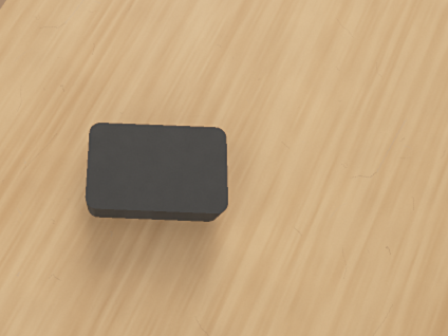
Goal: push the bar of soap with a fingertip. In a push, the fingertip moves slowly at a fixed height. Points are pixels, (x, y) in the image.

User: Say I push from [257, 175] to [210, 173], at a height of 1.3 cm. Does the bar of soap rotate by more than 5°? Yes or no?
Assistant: No
